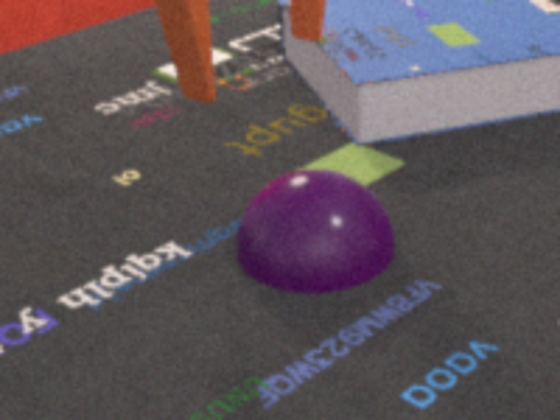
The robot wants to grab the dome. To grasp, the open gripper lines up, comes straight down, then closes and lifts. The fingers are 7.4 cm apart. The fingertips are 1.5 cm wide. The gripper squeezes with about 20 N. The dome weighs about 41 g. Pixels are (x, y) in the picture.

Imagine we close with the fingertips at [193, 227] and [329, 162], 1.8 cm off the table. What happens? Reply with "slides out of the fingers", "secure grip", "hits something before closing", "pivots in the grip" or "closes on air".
slides out of the fingers
